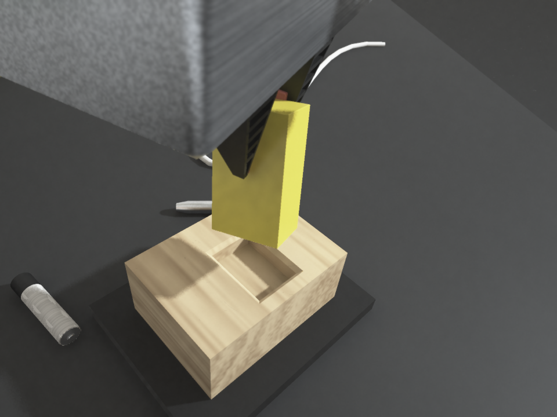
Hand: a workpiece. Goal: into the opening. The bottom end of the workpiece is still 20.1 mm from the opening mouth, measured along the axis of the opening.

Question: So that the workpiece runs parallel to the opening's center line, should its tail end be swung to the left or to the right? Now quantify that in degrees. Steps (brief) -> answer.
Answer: Tip at [255, 228]
30 mm back along its center line: [259, 159]
If it were straight, that would be at [259, 171]
The difference has a component of 1.7 px to the left
At about 2.72 px/mm, that's 1.7 / 2.72 = 0.6 mm
Its tail end leans asin(0.6 / 30) = 1° that way, so its tip points to the right
Answer: Right, 1°
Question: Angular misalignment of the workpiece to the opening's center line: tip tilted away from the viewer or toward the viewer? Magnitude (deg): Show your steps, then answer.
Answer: Tip at [255, 228]
30 mm back along its center line: [259, 159]
If it were straight, that would be at [259, 171]
The difference has a component of 15.4 px away from the viewer
At about 1.68 px/mm, that's 15.4 / 1.68 = 9.2 mm
Its tail end leans asin(9.2 / 30) = 18° that way, so its tip points toward the viewer
Answer: Toward, 18°
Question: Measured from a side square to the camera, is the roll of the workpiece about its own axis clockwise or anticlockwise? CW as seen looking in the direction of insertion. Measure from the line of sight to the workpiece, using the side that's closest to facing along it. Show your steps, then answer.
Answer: Across its tip, its midline runs from [224, 220] to [287, 238]
Square to the camera, that would run from [219, 226] to [290, 230]
So it's rolled about 26° clockwise
Answer: Clockwise
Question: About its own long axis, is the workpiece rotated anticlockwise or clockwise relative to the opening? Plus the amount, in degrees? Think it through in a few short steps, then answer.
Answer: Across its tip, its midline runs from [224, 220] to [287, 238]
Matched to the opening, that would run from [231, 216] to [280, 243]
So it's rolled about 20° anticlockwise
Answer: Anticlockwise, 20°
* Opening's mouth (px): [254, 261]
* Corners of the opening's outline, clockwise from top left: [211, 252], [249, 230], [296, 270], [259, 298]
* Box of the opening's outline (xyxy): [211, 230, 296, 298]
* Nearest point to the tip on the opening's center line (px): [256, 230]
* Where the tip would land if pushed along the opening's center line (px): [252, 260]
